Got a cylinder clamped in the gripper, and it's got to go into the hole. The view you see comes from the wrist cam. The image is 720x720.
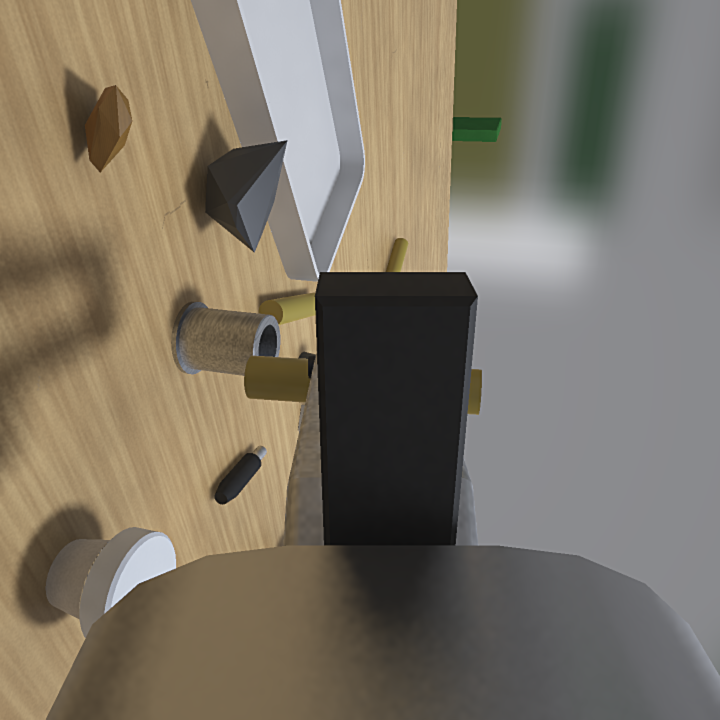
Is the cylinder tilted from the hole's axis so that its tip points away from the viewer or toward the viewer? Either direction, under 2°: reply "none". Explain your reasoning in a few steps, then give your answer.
If it were straight, the cylinder would be seen about 65° from end-on
It's seen about 72° from end-on
Its back end leans 72 - 65 = 7° away from the viewer, so its tip points toward the viewer
Final answer: toward
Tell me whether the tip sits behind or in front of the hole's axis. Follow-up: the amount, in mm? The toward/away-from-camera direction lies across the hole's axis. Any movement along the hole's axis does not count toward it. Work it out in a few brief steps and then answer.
Tip at (251, 377), hole at (268, 346)
Gap along the axis ≈ 14.5 mm
Pushed straight in, it lands at (205, 370)
Its miss has a component of 58.1 px toward the viewer
Scale that way ≈ 1.37 px/mm
Offset = 58.1 / 1.37 = 42.4 mm
Final answer: in front, 42.4 mm
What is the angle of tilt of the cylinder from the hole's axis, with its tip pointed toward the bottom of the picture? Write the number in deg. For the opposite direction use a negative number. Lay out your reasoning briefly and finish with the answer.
Tip at (251, 377)
50 mm back along its center line: (427, 388)
If it were straight, that would be at (424, 400)
The difference has a component of 11.6 px toward the top of the picture
At about 3.72 px/mm, that's 11.6 / 3.72 = 3.1 mm
Its back end leans asin(3.1 / 50) = 4° that way, so its tip points toward the bottom of the picture
Final answer: 4
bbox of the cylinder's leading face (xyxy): [244, 355, 258, 398]
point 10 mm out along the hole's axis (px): (294, 350)
